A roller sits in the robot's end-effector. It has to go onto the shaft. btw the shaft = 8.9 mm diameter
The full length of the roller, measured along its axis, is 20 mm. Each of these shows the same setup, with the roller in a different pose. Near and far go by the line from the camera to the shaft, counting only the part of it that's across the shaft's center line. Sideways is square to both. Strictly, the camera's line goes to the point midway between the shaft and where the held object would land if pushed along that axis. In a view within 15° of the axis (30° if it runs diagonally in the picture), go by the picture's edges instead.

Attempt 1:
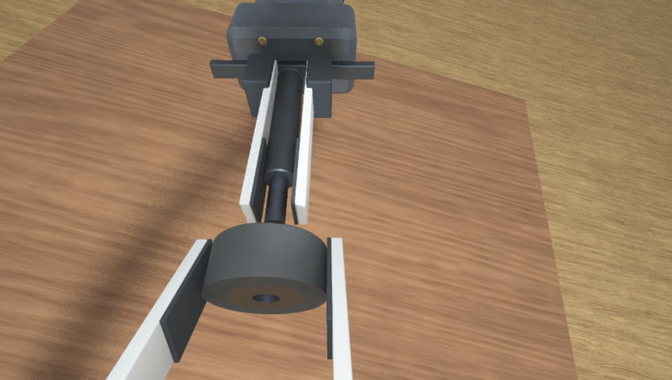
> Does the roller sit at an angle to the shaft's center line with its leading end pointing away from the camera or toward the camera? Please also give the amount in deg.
0°
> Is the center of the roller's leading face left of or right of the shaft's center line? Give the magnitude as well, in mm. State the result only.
0 mm
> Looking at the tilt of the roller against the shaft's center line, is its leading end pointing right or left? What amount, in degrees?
0°
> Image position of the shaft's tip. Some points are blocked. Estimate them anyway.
(274, 225)
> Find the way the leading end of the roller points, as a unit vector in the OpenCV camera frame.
[-0.02, -0.81, 0.59]

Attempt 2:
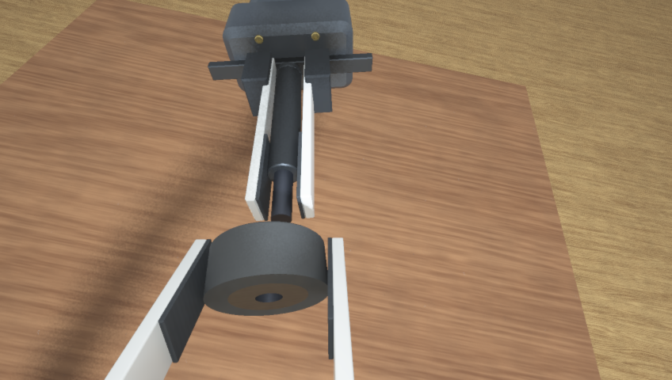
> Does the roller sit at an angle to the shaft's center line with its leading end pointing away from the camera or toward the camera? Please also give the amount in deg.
1° away
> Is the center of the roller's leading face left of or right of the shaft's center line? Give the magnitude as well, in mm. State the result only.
4 mm left
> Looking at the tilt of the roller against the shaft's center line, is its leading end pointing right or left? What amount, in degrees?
4° left
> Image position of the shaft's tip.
(281, 219)
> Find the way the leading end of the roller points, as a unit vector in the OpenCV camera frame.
[-0.13, -0.80, 0.59]

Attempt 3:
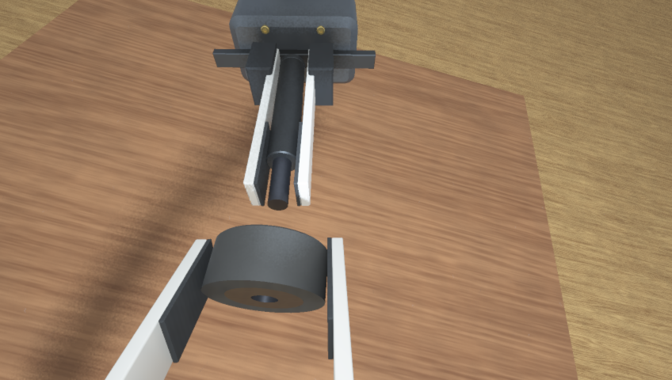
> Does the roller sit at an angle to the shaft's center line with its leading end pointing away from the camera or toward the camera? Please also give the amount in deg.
3° toward
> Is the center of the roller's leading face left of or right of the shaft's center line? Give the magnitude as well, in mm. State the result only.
0 mm
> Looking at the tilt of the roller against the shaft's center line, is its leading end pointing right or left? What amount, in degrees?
4° right
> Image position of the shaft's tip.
(277, 205)
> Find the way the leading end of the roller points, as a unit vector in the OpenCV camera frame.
[0.06, -0.83, 0.55]

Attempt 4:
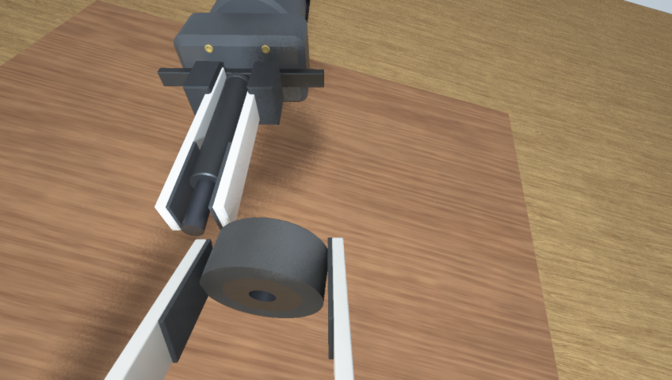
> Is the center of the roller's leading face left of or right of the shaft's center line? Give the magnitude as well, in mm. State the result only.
33 mm right
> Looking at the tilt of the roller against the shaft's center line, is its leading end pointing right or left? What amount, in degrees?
7° right
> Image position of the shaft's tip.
(192, 230)
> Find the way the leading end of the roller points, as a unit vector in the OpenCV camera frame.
[0.09, -0.75, 0.66]

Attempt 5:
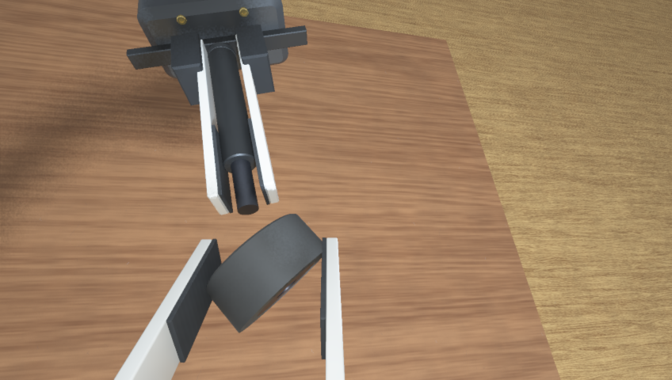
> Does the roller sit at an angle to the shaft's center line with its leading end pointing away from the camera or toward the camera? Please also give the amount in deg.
8° toward
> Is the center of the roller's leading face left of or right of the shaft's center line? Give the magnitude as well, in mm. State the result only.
0 mm
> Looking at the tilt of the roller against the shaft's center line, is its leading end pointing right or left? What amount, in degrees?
29° left
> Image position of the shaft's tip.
(248, 209)
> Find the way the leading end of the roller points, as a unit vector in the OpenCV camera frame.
[-0.69, -0.70, 0.18]

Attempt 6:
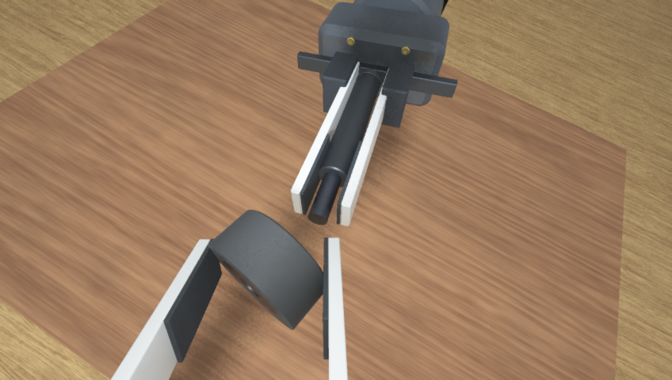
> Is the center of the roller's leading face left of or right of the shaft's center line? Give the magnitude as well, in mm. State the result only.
7 mm left
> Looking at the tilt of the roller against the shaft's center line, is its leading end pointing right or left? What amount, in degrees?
22° right
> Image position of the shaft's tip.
(317, 219)
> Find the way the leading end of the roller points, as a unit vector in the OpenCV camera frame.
[0.63, -0.63, 0.46]

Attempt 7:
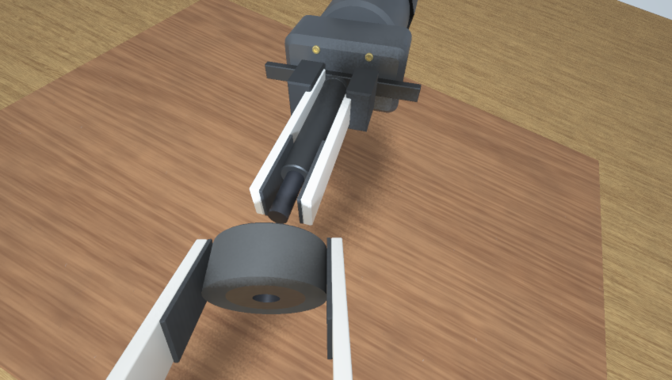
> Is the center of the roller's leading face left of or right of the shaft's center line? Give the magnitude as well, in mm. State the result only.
3 mm right
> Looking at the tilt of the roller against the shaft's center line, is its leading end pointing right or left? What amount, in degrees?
15° left
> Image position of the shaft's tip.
(277, 217)
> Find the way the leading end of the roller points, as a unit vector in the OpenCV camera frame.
[-0.02, -0.81, 0.59]
